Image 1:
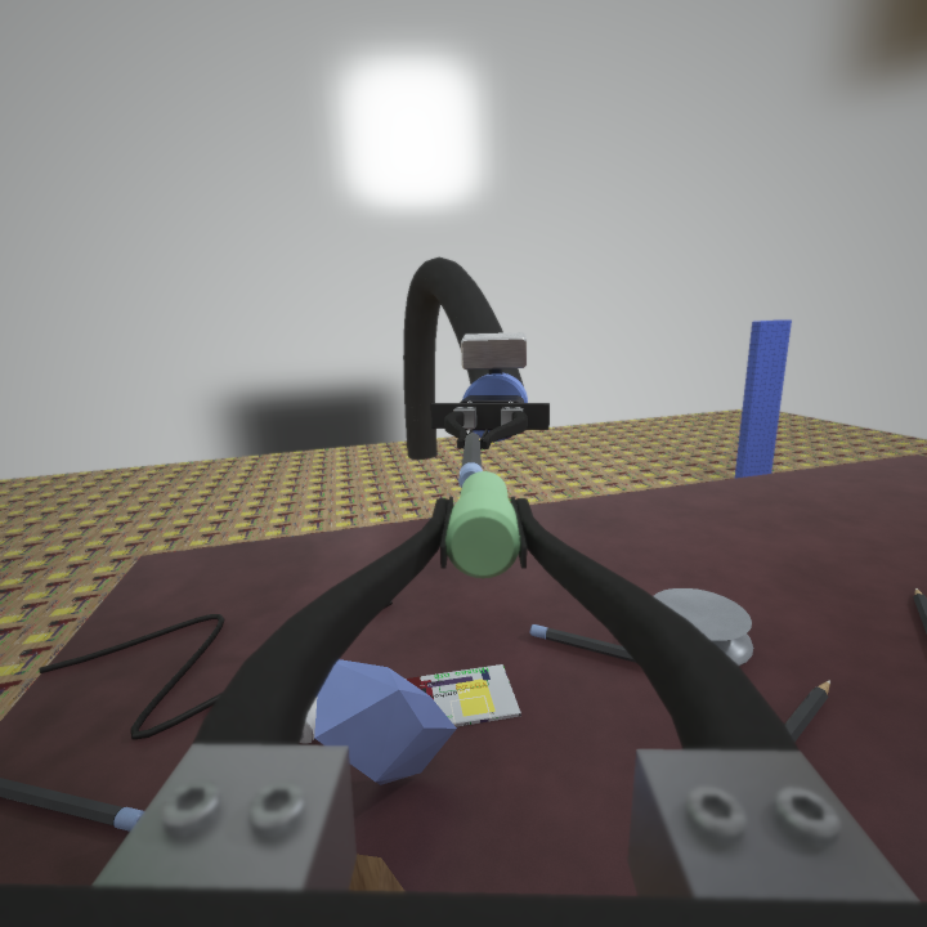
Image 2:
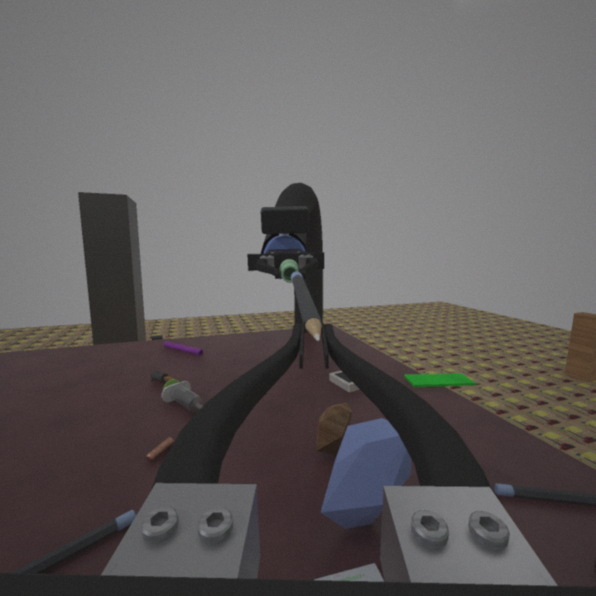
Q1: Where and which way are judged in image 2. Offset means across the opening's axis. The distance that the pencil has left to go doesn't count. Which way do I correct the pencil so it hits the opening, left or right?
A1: left
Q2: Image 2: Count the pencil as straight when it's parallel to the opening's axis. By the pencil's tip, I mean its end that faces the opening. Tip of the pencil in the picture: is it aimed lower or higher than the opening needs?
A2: higher
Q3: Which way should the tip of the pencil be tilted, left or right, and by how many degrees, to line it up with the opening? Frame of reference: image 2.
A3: Right, 2 degrees
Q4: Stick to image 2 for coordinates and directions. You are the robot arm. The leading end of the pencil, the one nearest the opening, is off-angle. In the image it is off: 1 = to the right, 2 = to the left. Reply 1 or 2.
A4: 2
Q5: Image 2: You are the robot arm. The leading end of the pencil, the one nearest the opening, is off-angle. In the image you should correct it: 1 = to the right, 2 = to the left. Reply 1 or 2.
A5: 1
